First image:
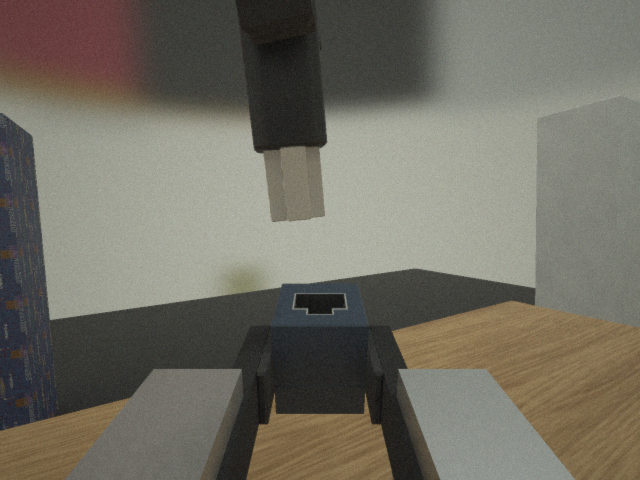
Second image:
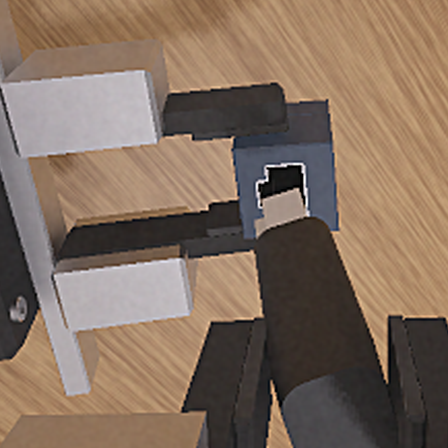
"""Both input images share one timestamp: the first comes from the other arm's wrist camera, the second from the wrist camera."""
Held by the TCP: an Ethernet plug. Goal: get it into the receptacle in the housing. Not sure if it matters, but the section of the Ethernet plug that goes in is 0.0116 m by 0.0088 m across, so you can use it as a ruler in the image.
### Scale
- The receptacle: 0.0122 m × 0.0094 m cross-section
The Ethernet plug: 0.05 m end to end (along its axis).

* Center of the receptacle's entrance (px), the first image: [319, 301]
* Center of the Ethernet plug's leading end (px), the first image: [297, 217]
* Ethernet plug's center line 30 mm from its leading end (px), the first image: [282, 74]
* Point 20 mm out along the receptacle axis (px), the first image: [319, 221]
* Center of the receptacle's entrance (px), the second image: [287, 192]
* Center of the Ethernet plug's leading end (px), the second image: [289, 222]
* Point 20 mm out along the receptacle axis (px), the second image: [285, 246]
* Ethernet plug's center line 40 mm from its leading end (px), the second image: [327, 369]
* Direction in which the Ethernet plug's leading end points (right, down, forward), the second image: [-0.19, -0.30, 0.94]
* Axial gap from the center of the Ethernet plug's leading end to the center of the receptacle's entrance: 20.5 mm
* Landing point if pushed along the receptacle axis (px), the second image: [290, 169]
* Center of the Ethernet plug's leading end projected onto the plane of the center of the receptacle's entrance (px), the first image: [299, 299]

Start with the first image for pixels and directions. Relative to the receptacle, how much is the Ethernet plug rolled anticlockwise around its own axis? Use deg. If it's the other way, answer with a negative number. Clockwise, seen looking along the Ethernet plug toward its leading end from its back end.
10.7

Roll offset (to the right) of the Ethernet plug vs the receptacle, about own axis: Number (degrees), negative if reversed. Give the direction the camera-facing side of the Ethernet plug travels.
10.7

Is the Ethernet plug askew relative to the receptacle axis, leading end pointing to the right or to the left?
Right

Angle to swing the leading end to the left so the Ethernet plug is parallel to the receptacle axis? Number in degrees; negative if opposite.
4.7

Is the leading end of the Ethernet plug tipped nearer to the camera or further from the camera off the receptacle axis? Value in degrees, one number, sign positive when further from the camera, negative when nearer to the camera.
-7.8

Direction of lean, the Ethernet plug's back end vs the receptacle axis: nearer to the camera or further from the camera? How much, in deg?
Further, 7.8°

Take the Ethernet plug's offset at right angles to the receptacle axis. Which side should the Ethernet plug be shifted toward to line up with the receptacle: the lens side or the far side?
the lens side

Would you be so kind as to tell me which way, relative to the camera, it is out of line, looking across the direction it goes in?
Away from the camera

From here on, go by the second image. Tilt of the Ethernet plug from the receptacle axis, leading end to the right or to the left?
Left
